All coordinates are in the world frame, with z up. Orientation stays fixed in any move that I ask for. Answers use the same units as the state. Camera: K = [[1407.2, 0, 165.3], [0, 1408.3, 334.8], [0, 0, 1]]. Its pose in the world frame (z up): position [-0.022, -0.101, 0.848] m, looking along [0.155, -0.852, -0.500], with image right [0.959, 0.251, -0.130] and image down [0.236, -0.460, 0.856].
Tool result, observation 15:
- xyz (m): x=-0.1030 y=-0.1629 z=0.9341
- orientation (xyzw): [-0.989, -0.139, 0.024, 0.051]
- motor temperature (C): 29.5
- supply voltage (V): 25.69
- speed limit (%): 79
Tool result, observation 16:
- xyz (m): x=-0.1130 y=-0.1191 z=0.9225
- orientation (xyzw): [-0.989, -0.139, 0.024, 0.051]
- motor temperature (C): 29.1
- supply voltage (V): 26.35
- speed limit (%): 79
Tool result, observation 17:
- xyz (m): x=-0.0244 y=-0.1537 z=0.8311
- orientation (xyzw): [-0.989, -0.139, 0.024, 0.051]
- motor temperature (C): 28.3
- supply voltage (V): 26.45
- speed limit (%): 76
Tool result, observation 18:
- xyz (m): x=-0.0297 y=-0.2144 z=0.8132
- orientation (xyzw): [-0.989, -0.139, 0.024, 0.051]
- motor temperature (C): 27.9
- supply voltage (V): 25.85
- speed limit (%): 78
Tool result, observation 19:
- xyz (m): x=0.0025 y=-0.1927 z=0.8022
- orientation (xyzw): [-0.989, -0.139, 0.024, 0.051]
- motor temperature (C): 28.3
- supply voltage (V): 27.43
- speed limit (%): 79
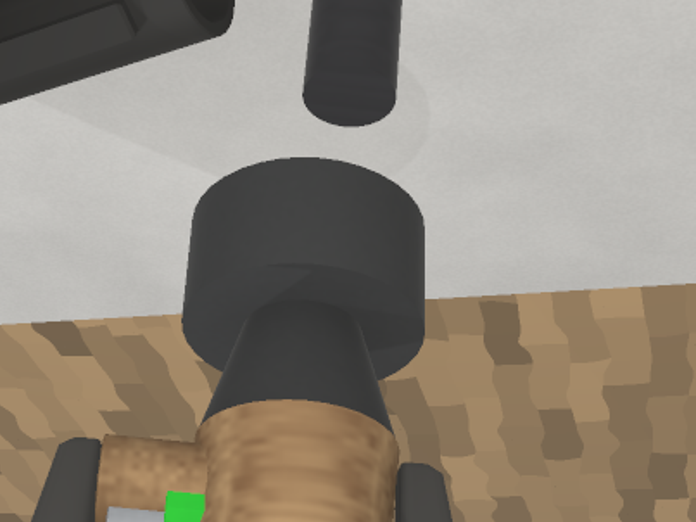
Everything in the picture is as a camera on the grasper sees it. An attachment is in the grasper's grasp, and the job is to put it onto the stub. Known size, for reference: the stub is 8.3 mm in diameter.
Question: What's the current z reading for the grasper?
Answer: 0.8022 m

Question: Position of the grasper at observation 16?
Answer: x=-0.1130 y=-0.1191 z=0.9225

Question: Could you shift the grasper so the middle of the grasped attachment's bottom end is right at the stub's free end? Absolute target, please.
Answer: x=0.0048 y=-0.1914 z=0.7881
